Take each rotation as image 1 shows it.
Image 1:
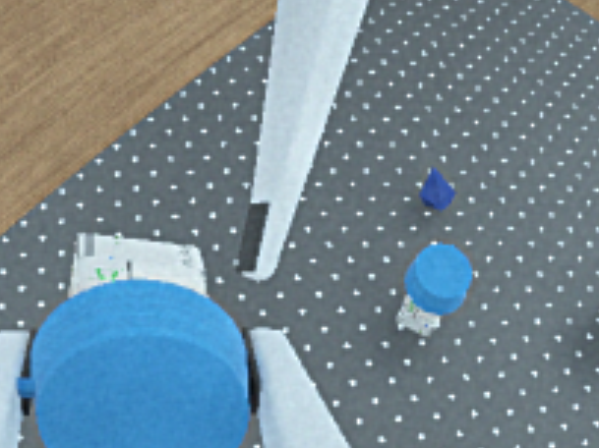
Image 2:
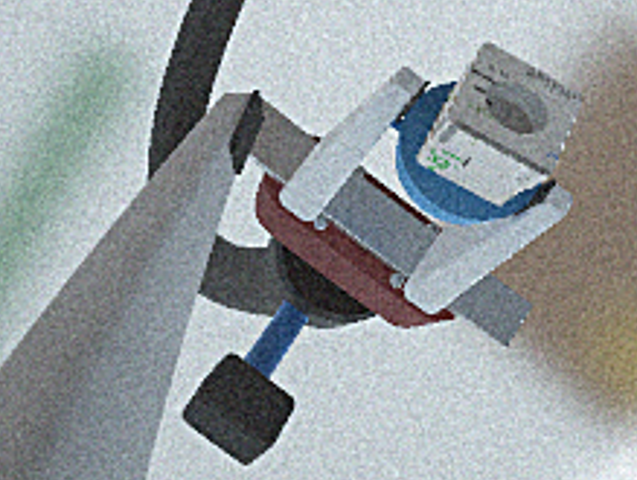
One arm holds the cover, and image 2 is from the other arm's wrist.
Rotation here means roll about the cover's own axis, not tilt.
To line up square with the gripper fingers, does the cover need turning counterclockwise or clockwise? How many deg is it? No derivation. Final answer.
counterclockwise, 9°

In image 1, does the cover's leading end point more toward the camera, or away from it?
away
